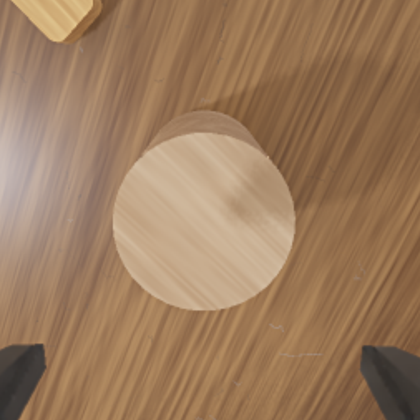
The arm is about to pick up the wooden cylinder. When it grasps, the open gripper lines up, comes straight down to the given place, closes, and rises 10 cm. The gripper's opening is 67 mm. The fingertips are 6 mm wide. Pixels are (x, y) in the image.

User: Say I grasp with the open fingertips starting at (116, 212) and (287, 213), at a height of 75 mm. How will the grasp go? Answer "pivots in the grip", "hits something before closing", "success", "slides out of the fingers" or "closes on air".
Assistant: success
